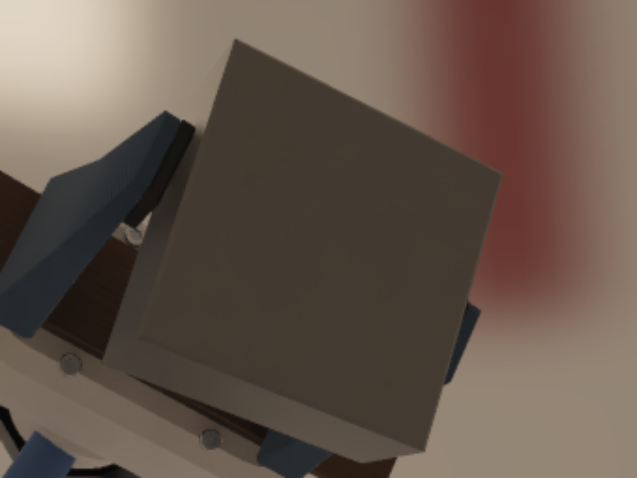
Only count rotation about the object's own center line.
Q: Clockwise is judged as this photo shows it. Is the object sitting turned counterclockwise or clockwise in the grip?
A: Counterclockwise
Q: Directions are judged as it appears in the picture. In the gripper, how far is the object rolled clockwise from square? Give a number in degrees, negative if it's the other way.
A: -8
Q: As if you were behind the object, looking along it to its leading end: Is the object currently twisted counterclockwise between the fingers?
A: No
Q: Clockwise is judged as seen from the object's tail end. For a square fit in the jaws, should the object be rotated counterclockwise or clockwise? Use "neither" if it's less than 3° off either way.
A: Counterclockwise
